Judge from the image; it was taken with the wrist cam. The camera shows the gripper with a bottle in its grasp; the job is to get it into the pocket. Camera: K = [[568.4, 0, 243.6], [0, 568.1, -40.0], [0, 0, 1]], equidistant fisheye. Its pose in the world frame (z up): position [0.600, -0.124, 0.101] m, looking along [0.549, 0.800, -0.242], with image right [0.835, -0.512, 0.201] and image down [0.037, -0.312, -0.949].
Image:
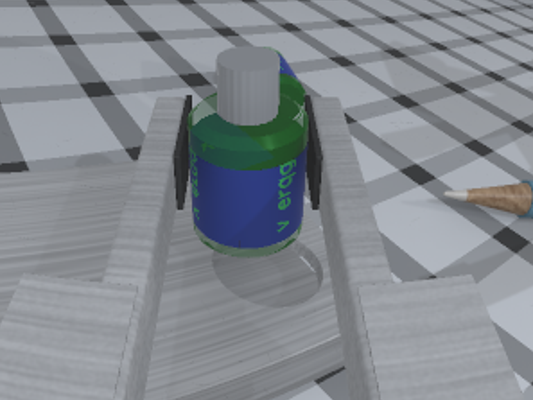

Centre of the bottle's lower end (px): [247, 227]
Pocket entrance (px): [268, 265]
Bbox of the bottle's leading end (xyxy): [202, 200, 293, 257]
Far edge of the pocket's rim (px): [277, 232]
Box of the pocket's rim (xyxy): [212, 229, 323, 307]
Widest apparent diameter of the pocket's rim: 113 px
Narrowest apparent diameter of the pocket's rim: 75 px
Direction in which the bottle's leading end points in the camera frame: [0.00, 0.97, 0.25]
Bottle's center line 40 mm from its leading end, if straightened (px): [287, 80]
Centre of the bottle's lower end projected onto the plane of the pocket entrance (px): [239, 256]
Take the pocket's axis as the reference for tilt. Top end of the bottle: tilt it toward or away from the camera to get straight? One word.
away
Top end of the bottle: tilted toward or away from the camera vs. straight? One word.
toward
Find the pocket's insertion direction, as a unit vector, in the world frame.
[0.00, 0.00, -1.00]
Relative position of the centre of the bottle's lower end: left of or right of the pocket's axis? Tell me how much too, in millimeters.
Left, 7.4 mm
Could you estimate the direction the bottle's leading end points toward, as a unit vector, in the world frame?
[0.17, -0.11, -0.98]
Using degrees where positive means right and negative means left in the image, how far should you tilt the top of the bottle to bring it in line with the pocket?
11°
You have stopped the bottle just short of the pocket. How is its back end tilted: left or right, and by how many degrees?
Left, 11°
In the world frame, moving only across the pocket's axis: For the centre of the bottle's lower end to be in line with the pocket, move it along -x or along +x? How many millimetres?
+x, 5.2 mm
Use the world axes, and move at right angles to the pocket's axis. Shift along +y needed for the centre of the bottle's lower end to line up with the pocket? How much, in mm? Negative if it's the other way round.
-5.3
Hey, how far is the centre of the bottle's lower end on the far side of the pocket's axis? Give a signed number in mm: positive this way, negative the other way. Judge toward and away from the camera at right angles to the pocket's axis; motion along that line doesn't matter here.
0.2
